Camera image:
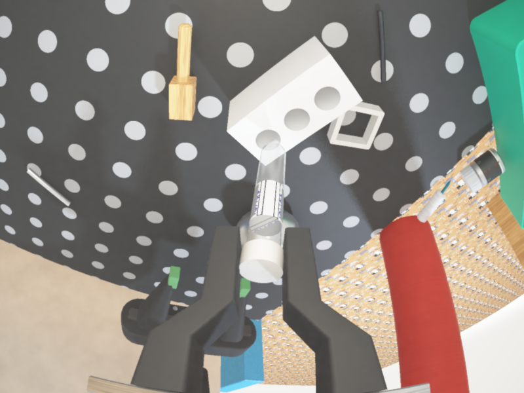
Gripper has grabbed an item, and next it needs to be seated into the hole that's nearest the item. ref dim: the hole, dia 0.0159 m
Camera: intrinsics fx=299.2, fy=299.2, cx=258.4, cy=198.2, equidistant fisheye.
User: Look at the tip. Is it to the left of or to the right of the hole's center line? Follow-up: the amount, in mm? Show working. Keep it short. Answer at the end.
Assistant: Tip at (274, 141), hole at (268, 140)
Gap along the axis ≈ 4.5 mm
Pushed straight in, it lands at (274, 137)
Its miss has a component of 6.1 px right
Scale that way ≈ 1.62 px/mm
Offset = 6.1 / 1.62 = 3.8 mm
So: Right, 3.8 mm
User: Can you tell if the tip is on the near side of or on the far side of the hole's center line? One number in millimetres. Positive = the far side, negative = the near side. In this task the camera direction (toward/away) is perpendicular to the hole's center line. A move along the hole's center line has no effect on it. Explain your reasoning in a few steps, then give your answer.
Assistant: Tip at (274, 141), hole at (268, 140)
Gap along the axis ≈ 4.5 mm
Pushed straight in, it lands at (274, 137)
Its miss has a component of 2.1 px to the near side
Scale that way ≈ 1.35 px/mm
Offset = 2.1 / 1.35 = 1.6 mm
So: -1.6
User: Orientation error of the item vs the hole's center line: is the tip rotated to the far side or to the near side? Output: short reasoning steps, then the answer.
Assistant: If it were straight, the item would be seen about 34° from end-on
It's seen about 33° from end-on
Its back end leans 34 - 33 = 1° to the near side, so its tip points to the far side
So: Far side
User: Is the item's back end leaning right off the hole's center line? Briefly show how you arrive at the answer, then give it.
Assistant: Tip at (274, 141)
50 mm back along its center line: (268, 198)
If it were straight, that would be at (282, 199)
The difference has a component of 13.5 px left
At about 2.1 px/mm, that's 13.5 / 2.1 = 6.4 mm
Its back end leans asin(6.4 / 50) = 7° that way, so its tip points right
So: No
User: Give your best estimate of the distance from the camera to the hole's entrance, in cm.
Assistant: 18.6 cm
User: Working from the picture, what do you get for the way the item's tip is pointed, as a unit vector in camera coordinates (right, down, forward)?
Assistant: [0.10, -0.69, 0.72]
